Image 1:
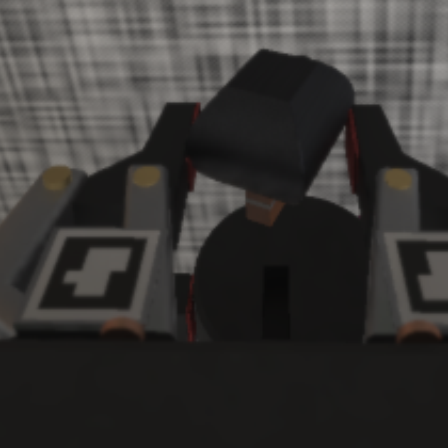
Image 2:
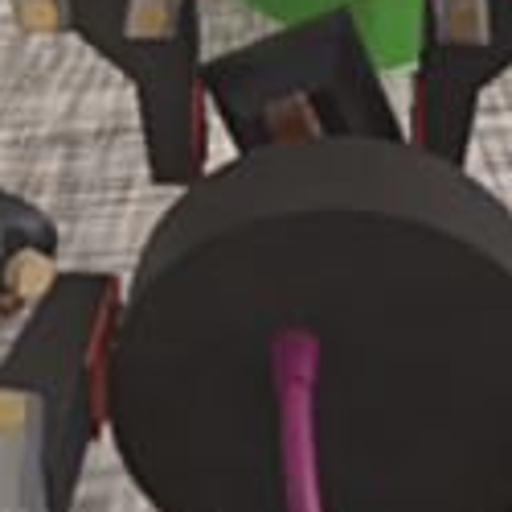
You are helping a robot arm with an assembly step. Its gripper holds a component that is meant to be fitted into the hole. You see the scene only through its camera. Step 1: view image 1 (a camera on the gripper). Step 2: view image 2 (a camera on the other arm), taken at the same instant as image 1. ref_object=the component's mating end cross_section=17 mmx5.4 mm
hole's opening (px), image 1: (276, 300)
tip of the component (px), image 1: (275, 196)
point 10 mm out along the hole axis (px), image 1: (276, 272)
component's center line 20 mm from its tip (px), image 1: (275, 117)
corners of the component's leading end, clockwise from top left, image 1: (280, 169), (301, 175), (270, 226), (247, 219)
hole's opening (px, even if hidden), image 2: (301, 258)
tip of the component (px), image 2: (308, 171)
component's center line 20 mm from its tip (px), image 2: (311, 118)
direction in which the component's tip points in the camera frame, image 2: [-0.01, 0.31, -0.95]
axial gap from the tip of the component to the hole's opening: 28.3 mm
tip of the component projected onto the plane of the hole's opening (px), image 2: (300, 295)
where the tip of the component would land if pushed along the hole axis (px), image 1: (275, 281)
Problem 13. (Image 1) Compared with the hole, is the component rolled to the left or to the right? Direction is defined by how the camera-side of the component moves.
left
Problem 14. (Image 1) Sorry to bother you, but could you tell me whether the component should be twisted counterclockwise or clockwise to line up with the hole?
Counterclockwise
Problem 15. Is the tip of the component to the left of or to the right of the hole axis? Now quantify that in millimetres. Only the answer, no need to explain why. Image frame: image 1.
left, 0.2 mm
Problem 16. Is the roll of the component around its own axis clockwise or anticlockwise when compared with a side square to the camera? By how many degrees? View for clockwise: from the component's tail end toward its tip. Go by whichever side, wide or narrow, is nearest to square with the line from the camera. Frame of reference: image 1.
clockwise, 25 degrees
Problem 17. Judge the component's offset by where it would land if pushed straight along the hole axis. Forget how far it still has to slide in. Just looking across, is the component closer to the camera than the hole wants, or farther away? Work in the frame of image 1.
farther away
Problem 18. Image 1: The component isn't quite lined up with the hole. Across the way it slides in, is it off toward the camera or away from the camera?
away
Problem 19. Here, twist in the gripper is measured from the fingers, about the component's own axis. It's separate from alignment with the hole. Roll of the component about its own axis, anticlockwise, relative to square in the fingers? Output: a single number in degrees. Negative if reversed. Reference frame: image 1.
-24
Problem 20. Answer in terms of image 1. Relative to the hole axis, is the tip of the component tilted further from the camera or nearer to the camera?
nearer
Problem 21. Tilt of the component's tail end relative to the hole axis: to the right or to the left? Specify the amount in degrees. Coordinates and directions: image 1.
left, 1 degree
